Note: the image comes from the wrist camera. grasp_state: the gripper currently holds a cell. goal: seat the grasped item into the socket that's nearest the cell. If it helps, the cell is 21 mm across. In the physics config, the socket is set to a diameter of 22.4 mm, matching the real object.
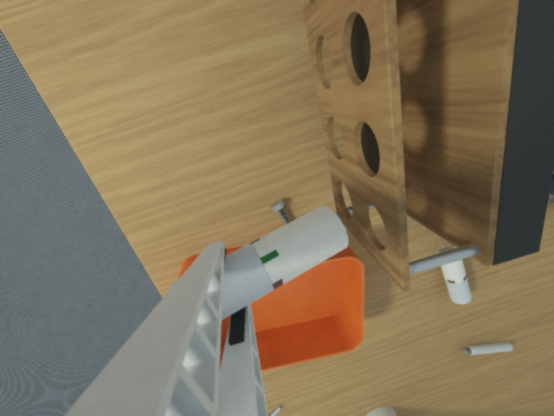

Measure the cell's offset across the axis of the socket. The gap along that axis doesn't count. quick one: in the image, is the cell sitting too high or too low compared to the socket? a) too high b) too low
a
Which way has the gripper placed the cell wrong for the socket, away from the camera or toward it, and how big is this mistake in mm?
Toward the camera, 2.5 mm.
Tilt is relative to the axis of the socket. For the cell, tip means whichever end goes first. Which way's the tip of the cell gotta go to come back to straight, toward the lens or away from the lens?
Toward
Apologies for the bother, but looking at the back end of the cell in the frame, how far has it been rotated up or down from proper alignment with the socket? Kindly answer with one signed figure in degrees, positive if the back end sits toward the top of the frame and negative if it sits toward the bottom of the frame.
-12°
